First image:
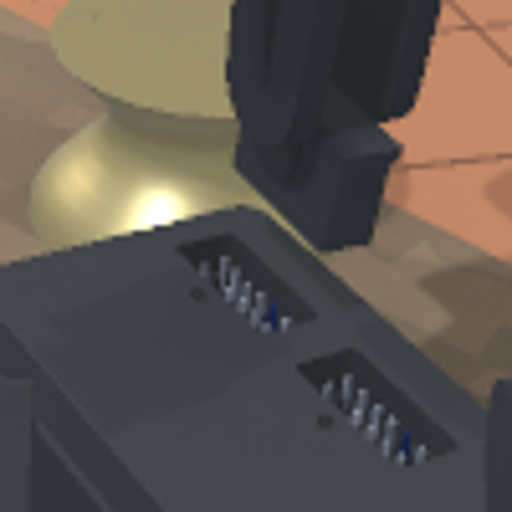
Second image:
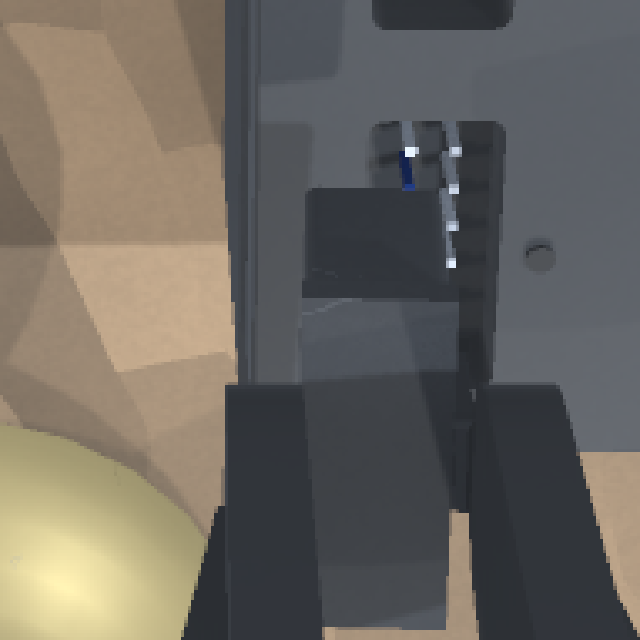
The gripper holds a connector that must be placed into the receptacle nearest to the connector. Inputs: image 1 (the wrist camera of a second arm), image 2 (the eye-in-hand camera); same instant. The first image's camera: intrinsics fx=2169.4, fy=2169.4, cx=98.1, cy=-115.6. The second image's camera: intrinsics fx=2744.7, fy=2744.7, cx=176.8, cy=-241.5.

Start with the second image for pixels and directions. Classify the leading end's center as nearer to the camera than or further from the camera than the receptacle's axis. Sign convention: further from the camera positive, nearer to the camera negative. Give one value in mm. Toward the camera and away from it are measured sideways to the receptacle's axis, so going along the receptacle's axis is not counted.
-3.4

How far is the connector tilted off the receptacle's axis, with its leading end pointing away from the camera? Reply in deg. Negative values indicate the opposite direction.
+5

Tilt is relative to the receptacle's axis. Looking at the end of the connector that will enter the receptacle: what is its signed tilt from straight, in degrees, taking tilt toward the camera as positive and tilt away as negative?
-5°

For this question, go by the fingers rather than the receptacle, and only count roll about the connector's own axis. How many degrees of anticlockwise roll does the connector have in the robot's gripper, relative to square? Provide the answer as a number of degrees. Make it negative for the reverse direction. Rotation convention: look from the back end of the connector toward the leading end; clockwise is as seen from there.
0
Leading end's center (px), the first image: (300, 204)
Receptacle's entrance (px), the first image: (246, 281)
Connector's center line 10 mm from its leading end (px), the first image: (315, 138)
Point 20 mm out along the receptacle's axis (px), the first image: (260, 148)
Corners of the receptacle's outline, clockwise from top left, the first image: (172, 247), (231, 231), (322, 317), (262, 335)
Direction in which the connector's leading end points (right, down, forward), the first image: [-0.15, 0.89, 0.42]
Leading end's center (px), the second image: (368, 332)
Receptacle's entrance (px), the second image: (431, 258)
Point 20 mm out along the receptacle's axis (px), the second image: (466, 444)
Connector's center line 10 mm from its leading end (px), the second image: (373, 420)
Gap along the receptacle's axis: 11.8 mm
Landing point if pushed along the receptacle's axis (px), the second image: (354, 228)
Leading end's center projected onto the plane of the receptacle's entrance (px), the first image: (290, 282)

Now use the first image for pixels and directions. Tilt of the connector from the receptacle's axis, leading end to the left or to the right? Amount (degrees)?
Left, 5°

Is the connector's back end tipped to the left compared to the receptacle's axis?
No
